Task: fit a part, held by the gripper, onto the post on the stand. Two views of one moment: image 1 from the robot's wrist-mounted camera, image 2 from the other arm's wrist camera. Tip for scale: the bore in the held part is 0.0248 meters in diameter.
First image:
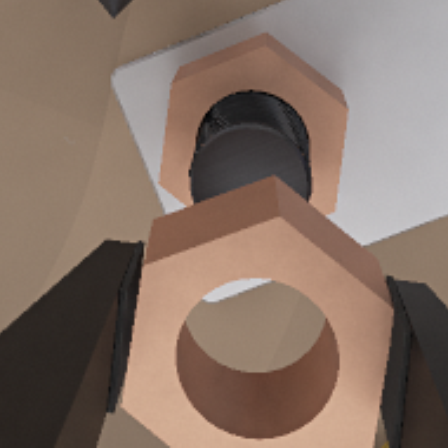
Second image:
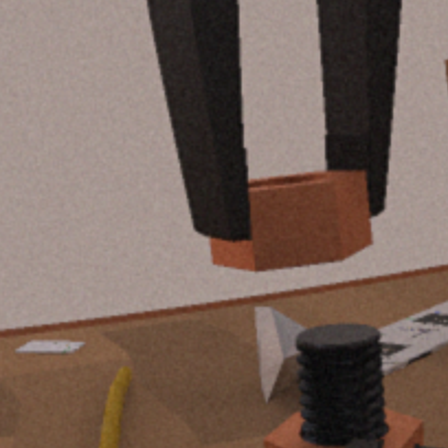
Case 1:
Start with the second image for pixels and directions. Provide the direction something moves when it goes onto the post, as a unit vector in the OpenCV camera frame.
[0.07, 1.00, 0.04]

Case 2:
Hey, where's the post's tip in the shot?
(337, 333)

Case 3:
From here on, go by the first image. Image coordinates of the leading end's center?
(254, 301)

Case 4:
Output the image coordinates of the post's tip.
(249, 184)

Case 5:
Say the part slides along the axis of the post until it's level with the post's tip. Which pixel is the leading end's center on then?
(256, 257)

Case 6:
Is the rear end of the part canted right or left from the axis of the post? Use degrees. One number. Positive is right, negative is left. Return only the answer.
2

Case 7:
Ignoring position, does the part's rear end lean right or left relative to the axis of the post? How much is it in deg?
right, 2°

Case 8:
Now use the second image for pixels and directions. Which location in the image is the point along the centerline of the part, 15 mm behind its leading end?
(286, 200)

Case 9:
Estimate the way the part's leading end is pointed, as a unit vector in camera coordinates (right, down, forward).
[0.11, 0.99, 0.04]

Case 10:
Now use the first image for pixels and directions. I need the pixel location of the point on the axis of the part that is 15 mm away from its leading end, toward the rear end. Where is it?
(256, 342)

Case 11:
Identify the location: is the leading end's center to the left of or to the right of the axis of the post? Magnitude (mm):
right, 2 mm

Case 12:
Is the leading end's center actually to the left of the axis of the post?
no

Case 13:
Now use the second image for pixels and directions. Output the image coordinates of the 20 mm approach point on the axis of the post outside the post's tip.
(333, 259)

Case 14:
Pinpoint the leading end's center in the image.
(293, 254)

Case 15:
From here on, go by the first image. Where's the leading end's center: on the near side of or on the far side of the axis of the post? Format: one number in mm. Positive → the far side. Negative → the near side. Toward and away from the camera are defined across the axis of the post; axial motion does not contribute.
14

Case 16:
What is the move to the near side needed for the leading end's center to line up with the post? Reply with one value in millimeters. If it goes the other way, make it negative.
14

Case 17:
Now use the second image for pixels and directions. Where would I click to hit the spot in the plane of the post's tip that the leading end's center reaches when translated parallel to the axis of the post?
(298, 328)

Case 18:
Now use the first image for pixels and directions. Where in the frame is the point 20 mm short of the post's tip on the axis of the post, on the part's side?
(247, 219)

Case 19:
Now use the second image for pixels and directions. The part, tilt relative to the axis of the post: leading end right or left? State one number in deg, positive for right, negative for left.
3
